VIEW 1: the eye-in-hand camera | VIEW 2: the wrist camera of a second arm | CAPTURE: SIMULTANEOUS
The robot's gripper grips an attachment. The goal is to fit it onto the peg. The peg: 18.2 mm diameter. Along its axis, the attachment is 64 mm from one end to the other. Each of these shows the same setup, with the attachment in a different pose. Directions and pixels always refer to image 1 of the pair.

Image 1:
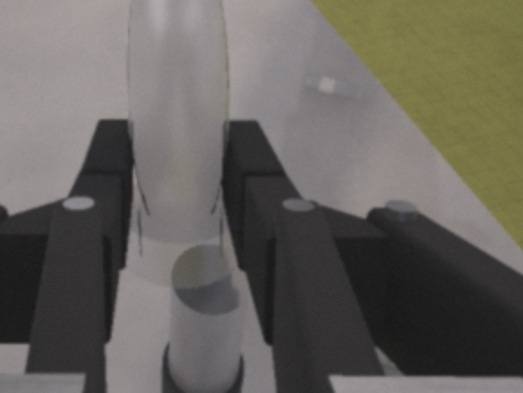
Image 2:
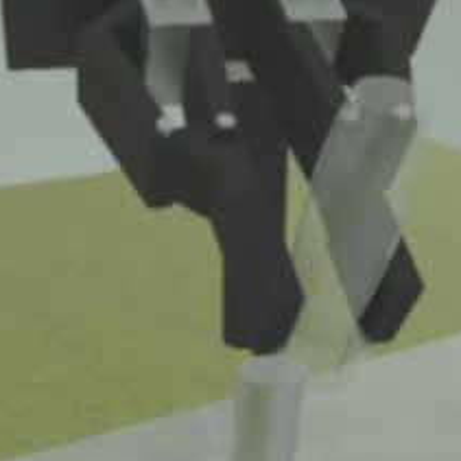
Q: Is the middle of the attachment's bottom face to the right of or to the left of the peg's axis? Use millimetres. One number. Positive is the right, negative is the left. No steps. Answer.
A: -7.3

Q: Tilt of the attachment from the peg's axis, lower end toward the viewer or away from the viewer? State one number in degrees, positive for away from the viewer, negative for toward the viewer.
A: -17
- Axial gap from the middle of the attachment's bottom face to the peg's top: 4.9 mm

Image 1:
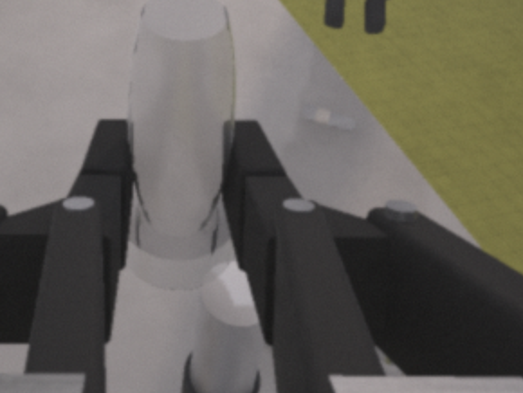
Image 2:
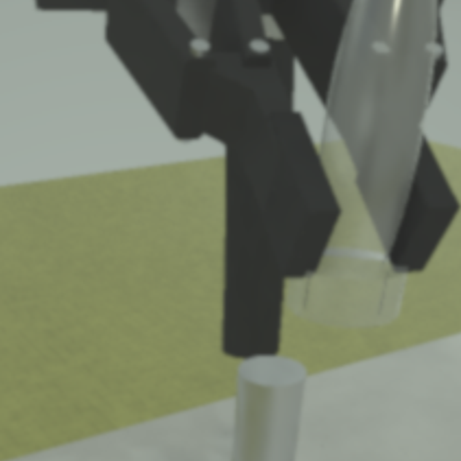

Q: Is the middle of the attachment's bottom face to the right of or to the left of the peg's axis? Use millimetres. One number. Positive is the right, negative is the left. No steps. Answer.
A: -16.4

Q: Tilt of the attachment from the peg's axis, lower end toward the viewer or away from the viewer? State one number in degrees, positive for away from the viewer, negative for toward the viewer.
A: 3
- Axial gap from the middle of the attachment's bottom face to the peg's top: 16.5 mm

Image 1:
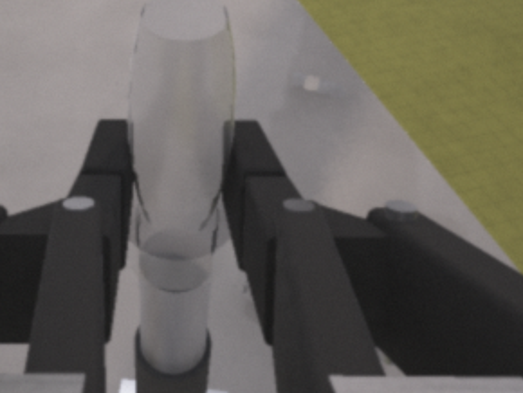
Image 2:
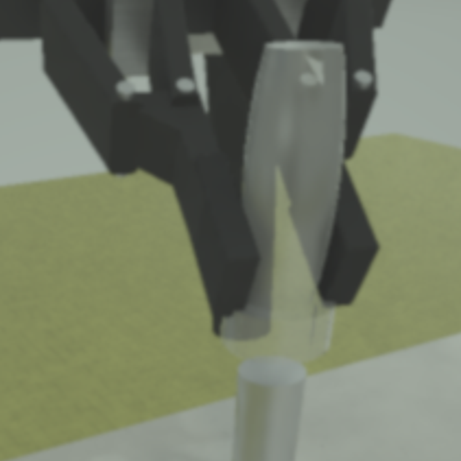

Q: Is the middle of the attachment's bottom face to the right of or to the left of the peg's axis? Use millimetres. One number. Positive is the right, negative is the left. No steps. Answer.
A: 0.0

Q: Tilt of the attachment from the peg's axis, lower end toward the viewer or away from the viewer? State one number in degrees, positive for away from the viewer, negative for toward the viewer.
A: 0
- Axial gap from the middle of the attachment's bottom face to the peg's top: 8.2 mm
